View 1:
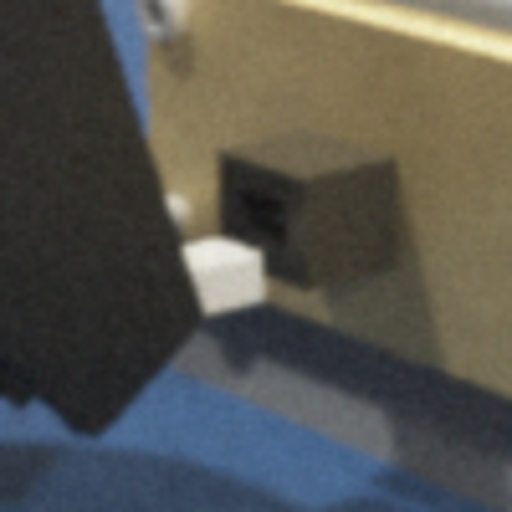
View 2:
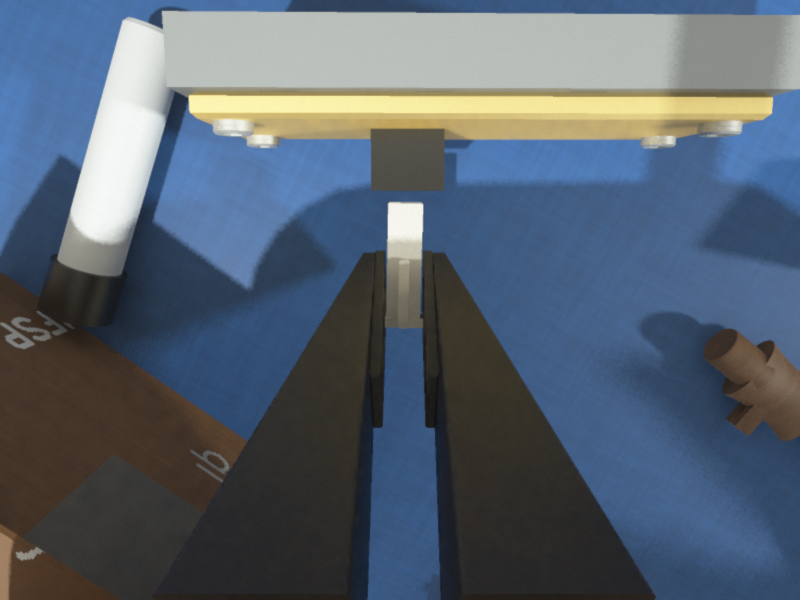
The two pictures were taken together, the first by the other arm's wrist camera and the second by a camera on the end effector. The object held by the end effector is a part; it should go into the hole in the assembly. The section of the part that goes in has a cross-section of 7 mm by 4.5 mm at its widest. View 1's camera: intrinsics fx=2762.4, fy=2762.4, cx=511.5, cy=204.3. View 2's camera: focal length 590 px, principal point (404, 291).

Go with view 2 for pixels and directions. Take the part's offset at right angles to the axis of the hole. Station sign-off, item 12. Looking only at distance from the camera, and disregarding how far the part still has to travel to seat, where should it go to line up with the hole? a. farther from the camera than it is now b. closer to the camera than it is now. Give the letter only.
b
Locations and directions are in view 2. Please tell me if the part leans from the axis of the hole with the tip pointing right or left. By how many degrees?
1.5 deg right
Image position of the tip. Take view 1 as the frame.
(242, 268)
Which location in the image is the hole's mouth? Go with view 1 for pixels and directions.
(261, 220)
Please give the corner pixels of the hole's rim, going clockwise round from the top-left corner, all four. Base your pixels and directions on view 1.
(236, 186), (285, 203), (286, 255), (237, 237)
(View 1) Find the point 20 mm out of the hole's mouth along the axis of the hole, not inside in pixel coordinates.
(88, 264)
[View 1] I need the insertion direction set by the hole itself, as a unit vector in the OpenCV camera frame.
[0.74, -0.20, 0.65]
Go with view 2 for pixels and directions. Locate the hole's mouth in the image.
(406, 190)
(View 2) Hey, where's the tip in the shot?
(405, 202)
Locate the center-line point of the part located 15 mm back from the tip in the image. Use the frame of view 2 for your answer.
(403, 274)
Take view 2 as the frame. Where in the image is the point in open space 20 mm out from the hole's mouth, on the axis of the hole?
(406, 290)
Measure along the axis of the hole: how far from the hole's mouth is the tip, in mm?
2 mm
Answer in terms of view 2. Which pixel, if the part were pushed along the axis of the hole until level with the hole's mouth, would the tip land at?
(405, 191)
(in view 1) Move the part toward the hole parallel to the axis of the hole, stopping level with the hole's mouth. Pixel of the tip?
(261, 263)
